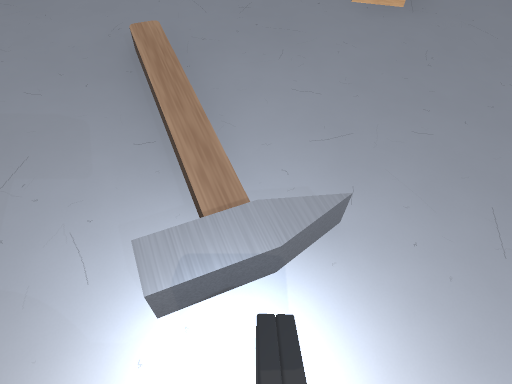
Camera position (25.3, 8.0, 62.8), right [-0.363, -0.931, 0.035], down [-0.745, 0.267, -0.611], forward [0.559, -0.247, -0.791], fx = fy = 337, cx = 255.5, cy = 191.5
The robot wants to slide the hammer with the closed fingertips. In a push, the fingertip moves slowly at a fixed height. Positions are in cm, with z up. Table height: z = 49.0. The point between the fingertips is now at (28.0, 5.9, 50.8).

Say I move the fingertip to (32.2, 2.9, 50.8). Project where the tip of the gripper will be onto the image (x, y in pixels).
(299, 209)

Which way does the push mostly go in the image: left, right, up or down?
up

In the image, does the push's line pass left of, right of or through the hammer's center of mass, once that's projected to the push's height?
Right of it

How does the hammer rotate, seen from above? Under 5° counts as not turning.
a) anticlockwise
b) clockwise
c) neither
a

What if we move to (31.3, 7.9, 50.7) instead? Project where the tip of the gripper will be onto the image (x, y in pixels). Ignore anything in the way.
(190, 265)
